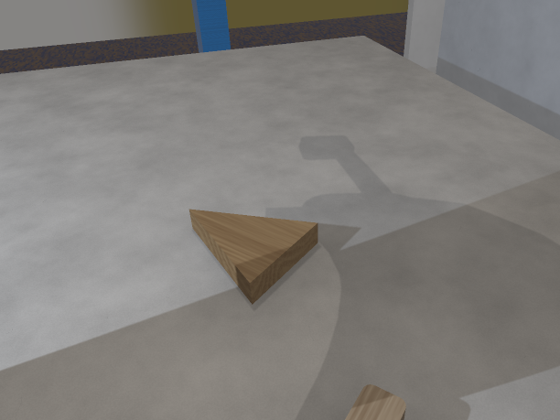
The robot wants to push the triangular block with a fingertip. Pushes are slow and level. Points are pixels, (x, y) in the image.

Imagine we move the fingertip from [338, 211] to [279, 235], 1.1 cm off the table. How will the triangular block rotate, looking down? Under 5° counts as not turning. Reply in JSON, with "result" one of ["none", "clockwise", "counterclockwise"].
{"result": "clockwise"}
